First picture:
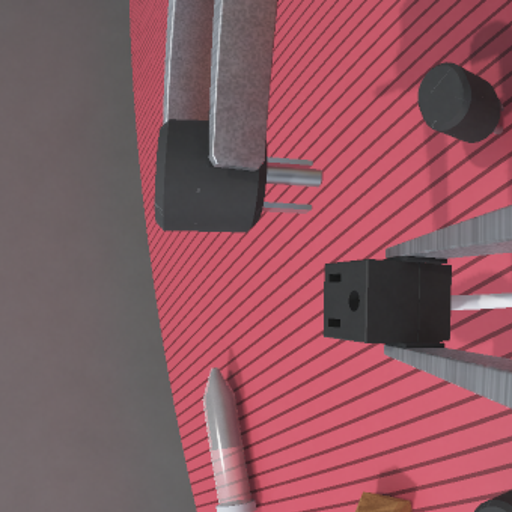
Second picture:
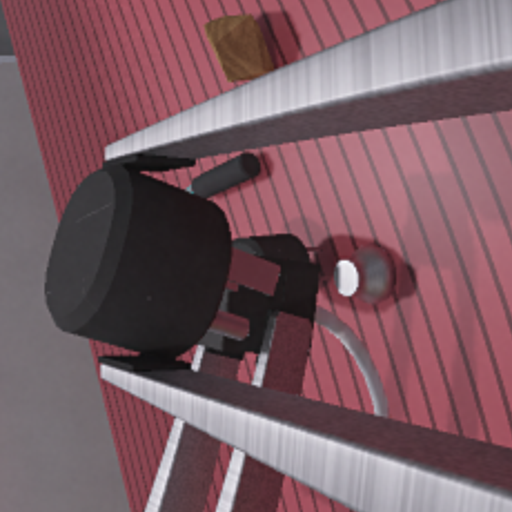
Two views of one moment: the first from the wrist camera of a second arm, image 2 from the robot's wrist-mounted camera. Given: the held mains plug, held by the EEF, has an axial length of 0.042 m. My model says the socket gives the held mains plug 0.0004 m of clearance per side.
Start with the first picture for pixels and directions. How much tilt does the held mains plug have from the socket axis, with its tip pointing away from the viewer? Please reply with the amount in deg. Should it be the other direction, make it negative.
-11.3
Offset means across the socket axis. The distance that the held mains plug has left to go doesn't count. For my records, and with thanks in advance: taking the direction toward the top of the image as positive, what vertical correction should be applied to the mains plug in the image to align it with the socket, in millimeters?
-31 mm
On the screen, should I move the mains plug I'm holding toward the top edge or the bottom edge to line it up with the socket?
bottom
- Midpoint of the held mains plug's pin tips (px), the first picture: [315, 183]
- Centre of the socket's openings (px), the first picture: [343, 300]
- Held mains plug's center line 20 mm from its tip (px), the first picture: [241, 178]
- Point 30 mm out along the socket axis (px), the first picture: [238, 299]
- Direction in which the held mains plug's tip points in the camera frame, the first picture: [0.96, -0.01, 0.29]
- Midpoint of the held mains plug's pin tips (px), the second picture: [251, 302]
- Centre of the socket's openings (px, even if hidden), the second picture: [203, 298]
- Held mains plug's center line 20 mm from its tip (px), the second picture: [174, 275]
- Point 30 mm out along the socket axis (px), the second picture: [95, 288]
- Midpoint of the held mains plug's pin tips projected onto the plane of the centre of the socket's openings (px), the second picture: [282, 305]
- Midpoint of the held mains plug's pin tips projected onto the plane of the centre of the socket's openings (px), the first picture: [342, 186]
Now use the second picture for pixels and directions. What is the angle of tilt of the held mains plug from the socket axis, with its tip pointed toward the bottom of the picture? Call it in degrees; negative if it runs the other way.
11.3
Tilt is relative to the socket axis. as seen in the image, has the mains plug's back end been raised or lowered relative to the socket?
it's been raised.
